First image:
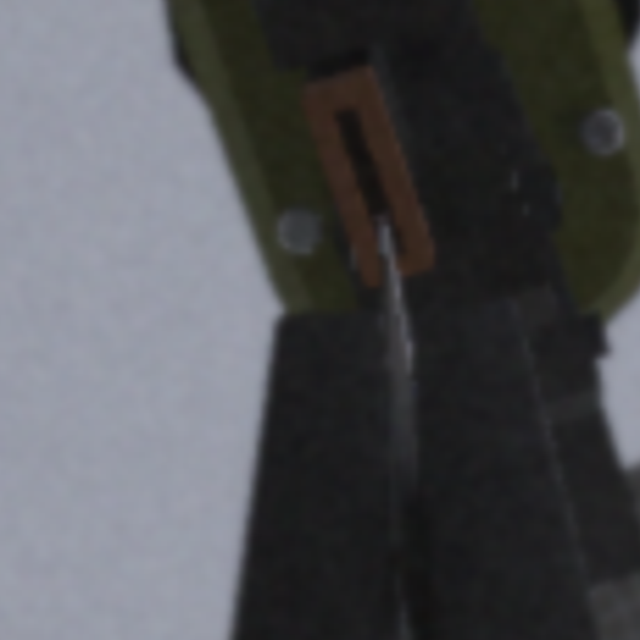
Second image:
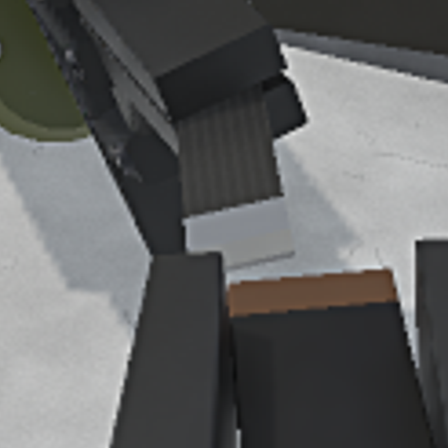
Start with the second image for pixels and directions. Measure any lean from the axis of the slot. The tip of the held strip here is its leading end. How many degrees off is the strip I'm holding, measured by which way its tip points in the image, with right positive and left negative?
2°
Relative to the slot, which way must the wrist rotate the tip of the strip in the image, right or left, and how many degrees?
Left, 2 degrees
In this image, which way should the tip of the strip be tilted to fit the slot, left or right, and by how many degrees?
Left, 2 degrees
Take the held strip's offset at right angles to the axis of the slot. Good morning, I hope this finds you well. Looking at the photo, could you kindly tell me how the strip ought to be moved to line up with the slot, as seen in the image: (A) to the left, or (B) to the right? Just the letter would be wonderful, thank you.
B
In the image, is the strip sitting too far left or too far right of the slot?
Left
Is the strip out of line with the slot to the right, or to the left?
left
